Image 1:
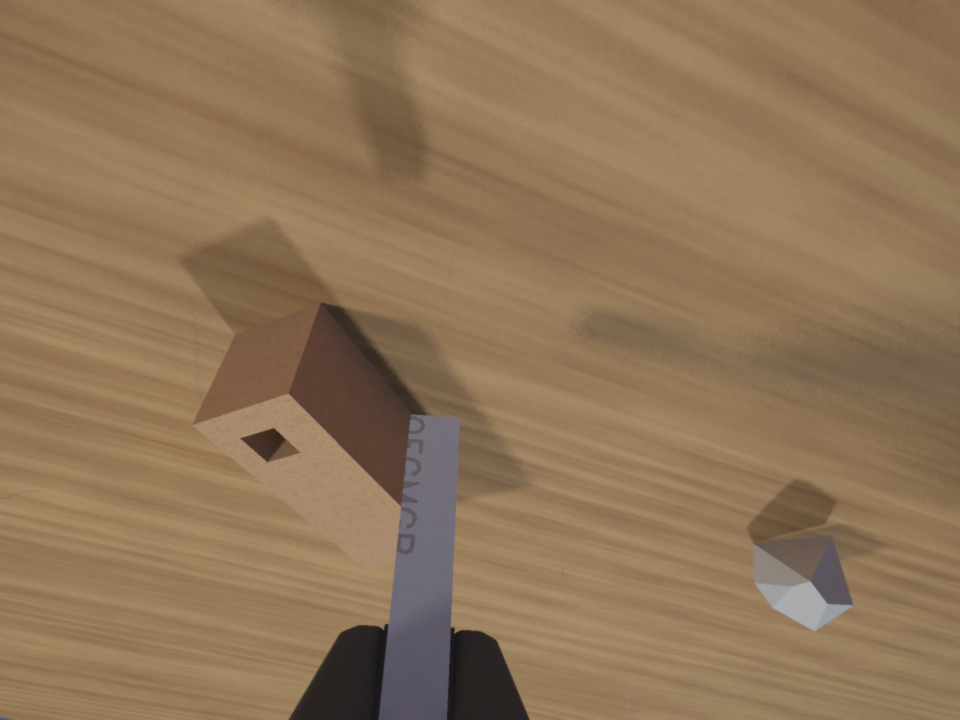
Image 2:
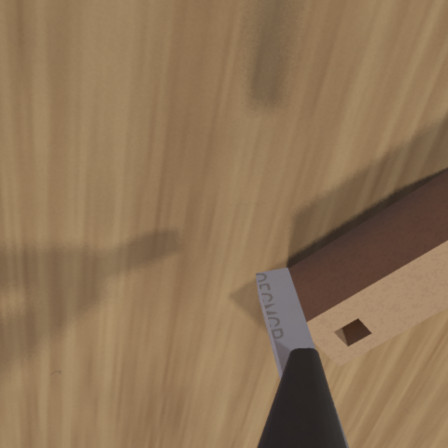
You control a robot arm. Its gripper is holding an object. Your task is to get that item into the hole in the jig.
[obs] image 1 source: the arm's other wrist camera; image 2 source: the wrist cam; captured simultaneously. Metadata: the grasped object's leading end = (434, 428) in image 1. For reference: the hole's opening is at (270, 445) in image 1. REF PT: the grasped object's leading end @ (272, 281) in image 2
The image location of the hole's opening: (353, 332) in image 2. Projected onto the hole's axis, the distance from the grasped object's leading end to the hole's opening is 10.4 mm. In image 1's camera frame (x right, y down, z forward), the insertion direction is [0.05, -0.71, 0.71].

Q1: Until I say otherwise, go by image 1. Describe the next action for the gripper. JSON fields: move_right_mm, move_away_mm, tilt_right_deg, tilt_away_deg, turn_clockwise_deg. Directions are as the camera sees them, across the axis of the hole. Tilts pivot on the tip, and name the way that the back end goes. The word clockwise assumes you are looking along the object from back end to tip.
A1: {"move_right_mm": -29.3, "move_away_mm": 30.7, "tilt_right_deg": -3, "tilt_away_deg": -4, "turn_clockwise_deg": -31}
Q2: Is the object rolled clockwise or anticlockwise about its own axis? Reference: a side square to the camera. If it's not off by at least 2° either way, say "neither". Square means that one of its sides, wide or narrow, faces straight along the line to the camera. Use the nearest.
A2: neither
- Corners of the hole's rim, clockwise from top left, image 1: (239, 438), (274, 427), (300, 452), (267, 462)
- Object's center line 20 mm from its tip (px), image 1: (426, 534)
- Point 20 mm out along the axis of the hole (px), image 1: (241, 529)
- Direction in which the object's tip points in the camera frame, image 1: [0.02, -0.76, 0.65]
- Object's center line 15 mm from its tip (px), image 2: (284, 319)
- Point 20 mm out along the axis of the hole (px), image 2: (367, 381)
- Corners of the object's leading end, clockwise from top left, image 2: (257, 273), (285, 268), (287, 289), (260, 294)
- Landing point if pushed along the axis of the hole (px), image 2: (268, 256)
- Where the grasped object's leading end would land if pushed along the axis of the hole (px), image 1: (439, 384)
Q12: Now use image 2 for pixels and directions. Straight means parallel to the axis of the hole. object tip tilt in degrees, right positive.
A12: -4
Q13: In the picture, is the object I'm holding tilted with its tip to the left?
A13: Yes
